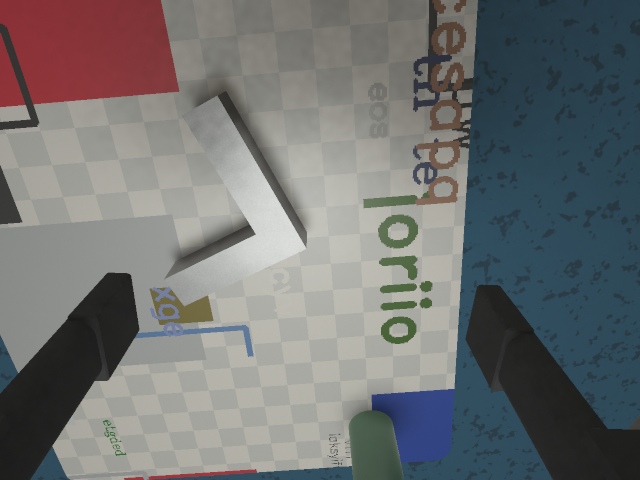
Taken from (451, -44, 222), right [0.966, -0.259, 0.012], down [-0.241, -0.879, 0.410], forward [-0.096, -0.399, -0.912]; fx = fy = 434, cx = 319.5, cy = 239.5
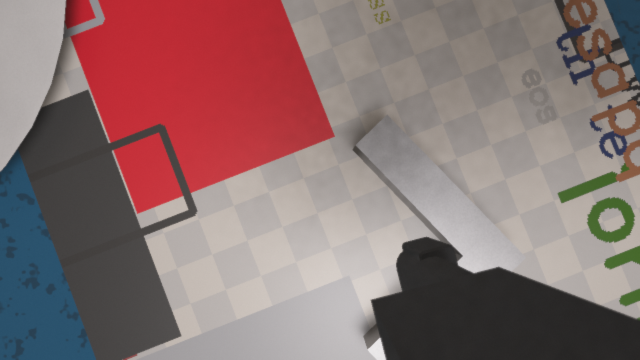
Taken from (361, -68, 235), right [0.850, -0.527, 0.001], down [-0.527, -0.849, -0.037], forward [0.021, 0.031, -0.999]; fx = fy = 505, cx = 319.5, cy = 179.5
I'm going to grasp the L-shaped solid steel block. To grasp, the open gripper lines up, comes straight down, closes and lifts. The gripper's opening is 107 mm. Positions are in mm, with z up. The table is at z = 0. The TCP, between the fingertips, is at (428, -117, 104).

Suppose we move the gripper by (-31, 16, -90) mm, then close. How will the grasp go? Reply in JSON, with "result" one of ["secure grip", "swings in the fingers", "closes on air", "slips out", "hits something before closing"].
{"result": "secure grip"}

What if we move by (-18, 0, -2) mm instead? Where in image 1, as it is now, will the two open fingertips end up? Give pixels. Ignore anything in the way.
(87, 311) and (413, 321)

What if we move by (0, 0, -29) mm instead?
(164, 261) and (445, 270)

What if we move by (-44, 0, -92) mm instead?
(123, 226) and (329, 233)

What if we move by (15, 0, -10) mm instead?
(189, 276) and (505, 286)
